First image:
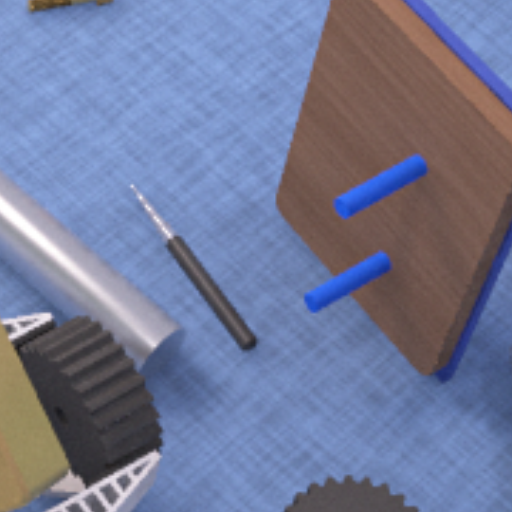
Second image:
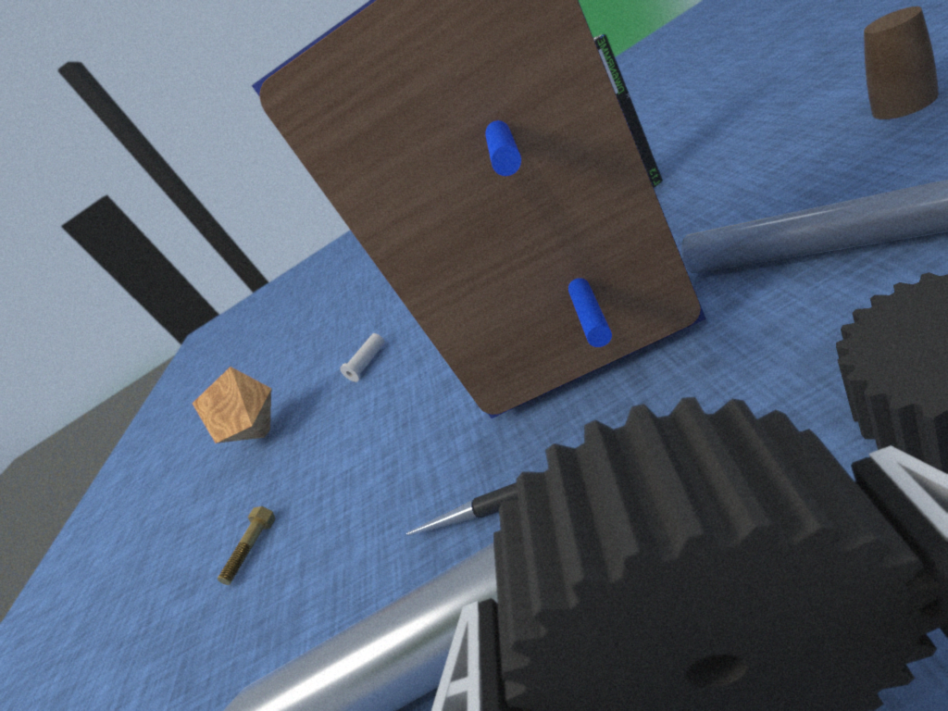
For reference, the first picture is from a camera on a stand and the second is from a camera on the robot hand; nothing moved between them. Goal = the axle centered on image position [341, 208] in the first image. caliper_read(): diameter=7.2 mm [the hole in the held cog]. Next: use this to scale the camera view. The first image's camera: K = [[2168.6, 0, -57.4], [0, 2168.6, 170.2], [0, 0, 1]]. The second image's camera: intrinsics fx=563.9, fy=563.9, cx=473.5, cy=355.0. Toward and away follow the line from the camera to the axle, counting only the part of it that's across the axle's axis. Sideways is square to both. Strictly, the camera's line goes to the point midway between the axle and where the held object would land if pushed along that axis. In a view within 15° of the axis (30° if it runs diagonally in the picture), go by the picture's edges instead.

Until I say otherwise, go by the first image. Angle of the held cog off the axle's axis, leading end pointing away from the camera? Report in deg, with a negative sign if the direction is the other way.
0.0
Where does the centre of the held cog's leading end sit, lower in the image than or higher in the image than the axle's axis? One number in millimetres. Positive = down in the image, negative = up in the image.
13.9
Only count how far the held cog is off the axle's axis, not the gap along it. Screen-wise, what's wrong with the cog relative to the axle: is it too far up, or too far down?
It's too far down on the screen.
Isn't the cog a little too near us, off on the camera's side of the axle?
No
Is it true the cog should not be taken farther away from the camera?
Yes
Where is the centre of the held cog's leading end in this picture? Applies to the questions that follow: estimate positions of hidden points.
(115, 387)
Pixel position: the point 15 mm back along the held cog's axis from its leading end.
(75, 409)
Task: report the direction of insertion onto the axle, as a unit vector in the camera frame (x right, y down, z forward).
[0.84, -0.43, 0.34]
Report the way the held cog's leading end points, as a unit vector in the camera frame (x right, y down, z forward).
[0.84, -0.43, 0.34]
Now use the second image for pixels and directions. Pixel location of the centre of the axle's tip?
(506, 161)
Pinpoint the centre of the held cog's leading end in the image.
(662, 533)
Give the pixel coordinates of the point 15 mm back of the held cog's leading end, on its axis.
(700, 629)
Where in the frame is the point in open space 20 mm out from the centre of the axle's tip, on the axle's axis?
(513, 184)
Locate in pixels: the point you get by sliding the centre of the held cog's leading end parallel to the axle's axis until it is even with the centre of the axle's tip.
(570, 294)
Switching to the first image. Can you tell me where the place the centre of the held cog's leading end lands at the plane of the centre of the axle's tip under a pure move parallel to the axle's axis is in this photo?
(316, 273)
